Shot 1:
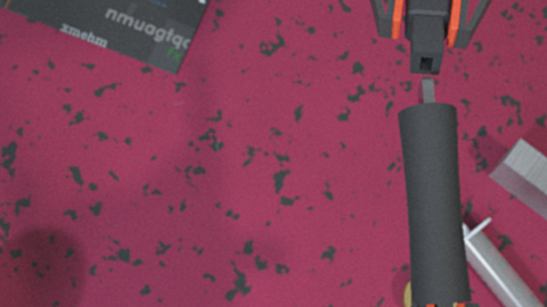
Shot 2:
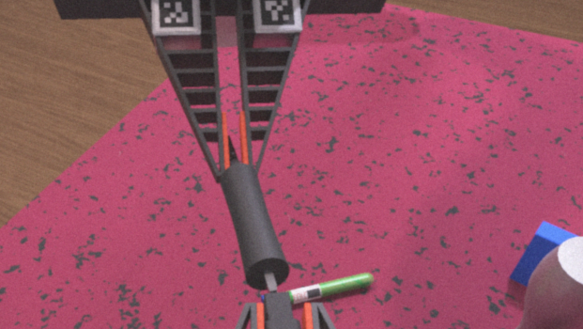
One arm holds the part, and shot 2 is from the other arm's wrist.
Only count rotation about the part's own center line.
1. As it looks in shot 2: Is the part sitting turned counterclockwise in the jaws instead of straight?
yes
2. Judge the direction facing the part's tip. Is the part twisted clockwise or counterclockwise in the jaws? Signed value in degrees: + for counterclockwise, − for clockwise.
8
